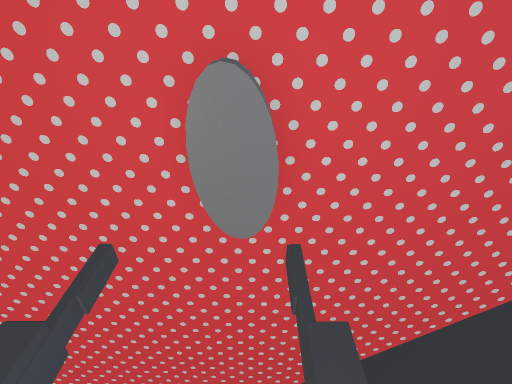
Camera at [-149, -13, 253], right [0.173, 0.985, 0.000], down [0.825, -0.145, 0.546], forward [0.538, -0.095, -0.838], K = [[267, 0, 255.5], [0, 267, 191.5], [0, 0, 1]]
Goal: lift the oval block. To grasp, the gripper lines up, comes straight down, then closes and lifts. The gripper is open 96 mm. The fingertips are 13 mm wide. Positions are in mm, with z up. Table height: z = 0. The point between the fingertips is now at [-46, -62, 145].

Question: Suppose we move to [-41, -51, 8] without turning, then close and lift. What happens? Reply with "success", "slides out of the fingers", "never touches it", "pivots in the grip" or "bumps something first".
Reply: success

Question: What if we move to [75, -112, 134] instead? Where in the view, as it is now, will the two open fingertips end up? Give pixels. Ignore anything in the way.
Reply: [131, 347] and [243, 348]
